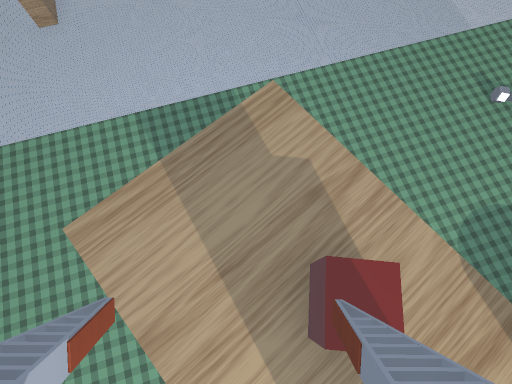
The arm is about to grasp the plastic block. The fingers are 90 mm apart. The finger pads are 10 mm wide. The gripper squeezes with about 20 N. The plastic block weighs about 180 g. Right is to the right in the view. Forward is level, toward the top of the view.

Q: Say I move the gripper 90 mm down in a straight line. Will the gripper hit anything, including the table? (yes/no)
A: no
